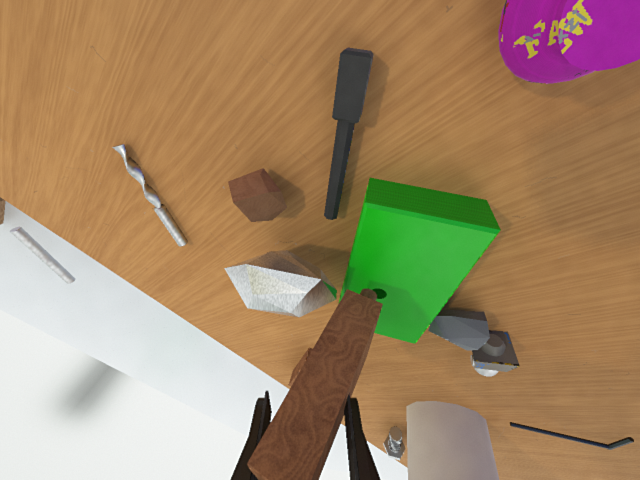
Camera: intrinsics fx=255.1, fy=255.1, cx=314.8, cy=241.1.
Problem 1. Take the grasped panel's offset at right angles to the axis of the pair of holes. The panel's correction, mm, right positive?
3.7 mm

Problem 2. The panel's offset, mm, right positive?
-3.7 mm

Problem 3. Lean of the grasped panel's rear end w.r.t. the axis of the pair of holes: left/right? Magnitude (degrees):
Left, 14°

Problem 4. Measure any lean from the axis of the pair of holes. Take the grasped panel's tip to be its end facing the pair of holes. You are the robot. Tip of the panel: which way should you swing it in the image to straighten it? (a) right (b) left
b

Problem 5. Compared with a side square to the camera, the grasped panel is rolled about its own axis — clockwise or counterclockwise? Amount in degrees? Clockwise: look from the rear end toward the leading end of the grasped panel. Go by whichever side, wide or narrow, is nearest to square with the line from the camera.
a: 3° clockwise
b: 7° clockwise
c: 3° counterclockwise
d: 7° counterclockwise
d
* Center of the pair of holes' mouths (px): (372, 307)

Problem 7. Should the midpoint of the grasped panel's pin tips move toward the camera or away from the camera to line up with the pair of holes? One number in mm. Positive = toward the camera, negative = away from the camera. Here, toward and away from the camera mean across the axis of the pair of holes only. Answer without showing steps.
-7.4

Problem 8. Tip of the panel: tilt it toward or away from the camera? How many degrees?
Toward, 4°
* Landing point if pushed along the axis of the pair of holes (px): (366, 298)
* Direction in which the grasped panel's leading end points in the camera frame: [0.47, -0.55, 0.69]

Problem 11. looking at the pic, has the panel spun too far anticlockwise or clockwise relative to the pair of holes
anticlockwise

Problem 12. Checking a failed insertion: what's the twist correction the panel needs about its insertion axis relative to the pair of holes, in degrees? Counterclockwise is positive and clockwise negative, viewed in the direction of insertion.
-5°
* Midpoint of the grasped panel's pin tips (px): (365, 309)
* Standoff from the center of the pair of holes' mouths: 7.4 mm
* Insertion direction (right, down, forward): [0.24, -0.64, 0.73]
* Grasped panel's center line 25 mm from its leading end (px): (347, 349)
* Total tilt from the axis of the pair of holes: 15°
